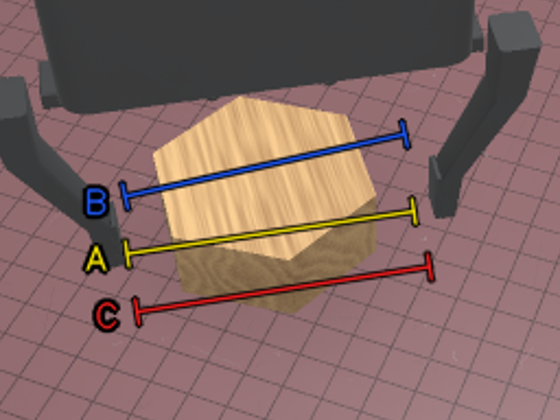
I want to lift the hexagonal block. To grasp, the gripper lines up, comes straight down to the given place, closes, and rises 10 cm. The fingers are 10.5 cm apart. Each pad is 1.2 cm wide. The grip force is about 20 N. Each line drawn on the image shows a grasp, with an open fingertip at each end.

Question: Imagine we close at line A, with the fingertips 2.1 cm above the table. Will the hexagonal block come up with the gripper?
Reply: Yes
